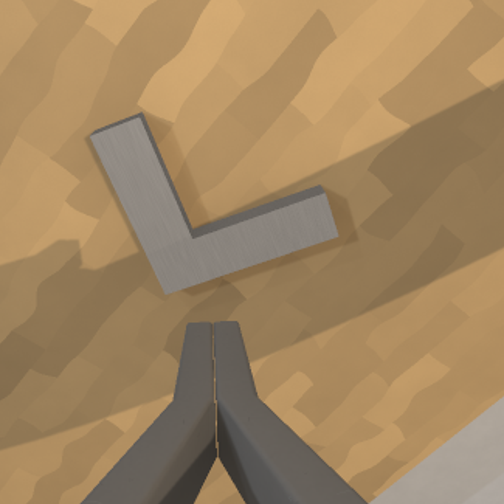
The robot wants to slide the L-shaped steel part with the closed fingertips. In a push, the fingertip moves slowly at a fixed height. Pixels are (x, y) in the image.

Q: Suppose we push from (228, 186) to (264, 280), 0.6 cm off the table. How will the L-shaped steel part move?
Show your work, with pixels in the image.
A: In the image, it goes mostly down.
The center of mass is at (202, 218).
The push's line passes right of the center of mass.
Pushing down, right of the center of mass, turns it clockwise.
Answer: It slides, and turns clockwise by about 30° (seen from above).
